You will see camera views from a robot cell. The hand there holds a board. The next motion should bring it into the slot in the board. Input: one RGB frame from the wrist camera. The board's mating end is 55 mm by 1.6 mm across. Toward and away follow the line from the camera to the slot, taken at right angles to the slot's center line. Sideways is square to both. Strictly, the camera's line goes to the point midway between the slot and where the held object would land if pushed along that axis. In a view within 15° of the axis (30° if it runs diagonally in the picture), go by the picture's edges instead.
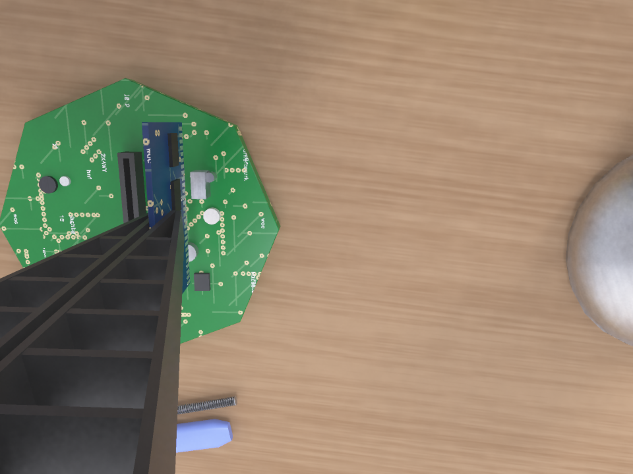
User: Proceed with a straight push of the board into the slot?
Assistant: Not yet. Swing the board's back end 3 degrees further from the camera, pivoting on its leading end. Shift the board 27 mm further from the camera. Then guide it straight in.
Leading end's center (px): (183, 206)
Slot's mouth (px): (132, 234)
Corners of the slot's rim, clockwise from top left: (122, 158), (129, 158), (141, 304), (135, 304)
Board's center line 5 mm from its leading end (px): (180, 208)
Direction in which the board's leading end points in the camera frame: [-0.03, -0.24, 0.97]
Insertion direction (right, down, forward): [0.03, -0.24, 0.97]
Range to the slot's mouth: 18.2 cm
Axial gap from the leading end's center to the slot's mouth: 11 mm
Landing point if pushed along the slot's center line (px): (193, 200)
